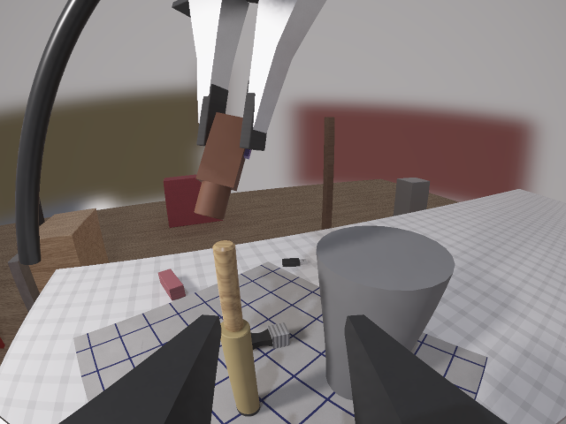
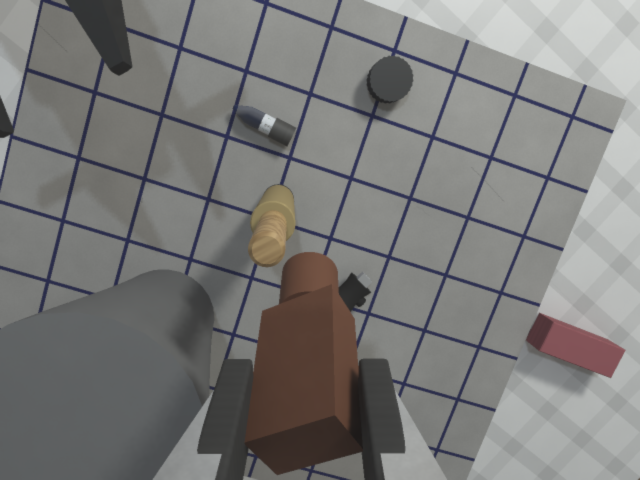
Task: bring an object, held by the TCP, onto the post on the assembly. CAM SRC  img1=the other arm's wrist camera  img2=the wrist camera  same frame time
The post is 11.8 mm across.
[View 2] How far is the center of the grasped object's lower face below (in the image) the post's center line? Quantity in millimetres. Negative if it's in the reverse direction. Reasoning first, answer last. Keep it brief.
Leading end at [310, 273], post at [266, 250]
Gap along the axis ≈ 11.3 mm
Pushed straight on, it lands at [308, 264]
Its miss has a component of 15.0 px down in the image
Scale that way ≈ 3.09 px/mm
Offset = 15.0 / 3.09 = 4.9 mm
Answer: 4.9
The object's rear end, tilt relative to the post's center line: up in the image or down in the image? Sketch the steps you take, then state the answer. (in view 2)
Leading end at [310, 273]
50 mm back along its center line: [304, 423]
If it were straight, that would be at [320, 337]
The difference has a component of 97.0 px down in the image
At about 4.57 px/mm, that's 97.0 / 4.57 = 21.2 mm
Its rear end leans asin(21.2 / 50) = 25° that way, so its leading end points up in the image
Answer: down
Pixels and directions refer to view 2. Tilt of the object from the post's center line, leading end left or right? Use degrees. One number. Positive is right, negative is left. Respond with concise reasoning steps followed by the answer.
Leading end at [310, 273]
50 mm back along its center line: [304, 423]
If it were straight, that would be at [320, 337]
The difference has a component of 14.4 px left
At about 4.91 px/mm, that's 14.4 / 4.91 = 2.9 mm
Its rear end leans asin(2.9 / 50) = 3° that way, so its leading end points right
Answer: 3
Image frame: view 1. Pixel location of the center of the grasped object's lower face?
[208, 216]
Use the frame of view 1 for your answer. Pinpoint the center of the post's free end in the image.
[223, 243]
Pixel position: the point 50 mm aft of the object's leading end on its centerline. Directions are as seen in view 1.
[233, 129]
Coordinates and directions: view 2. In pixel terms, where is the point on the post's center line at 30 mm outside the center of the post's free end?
[260, 274]
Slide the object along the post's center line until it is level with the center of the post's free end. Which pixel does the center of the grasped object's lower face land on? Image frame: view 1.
[210, 235]
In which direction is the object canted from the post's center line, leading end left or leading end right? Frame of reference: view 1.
left
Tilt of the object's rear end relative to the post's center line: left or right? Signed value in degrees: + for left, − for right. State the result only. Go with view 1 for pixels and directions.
-19
